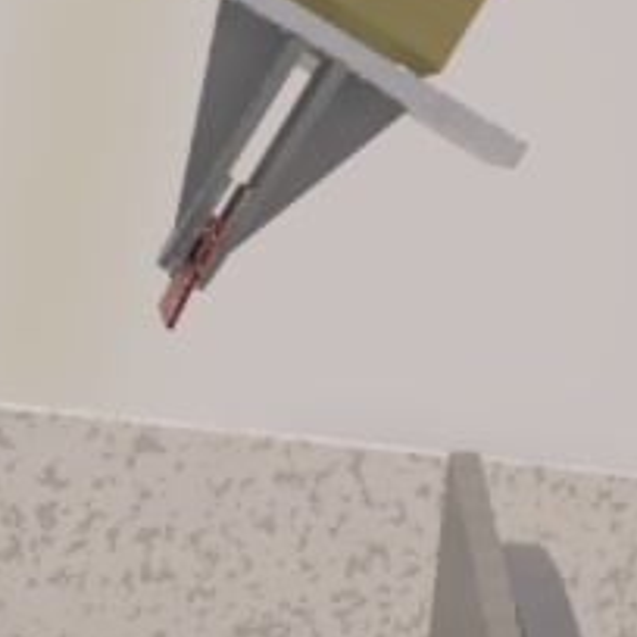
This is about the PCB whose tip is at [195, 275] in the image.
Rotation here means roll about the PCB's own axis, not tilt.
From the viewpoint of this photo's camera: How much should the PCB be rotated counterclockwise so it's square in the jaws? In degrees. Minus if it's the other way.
-5
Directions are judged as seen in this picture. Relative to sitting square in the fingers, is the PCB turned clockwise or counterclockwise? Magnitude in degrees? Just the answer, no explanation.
Counterclockwise, 5°
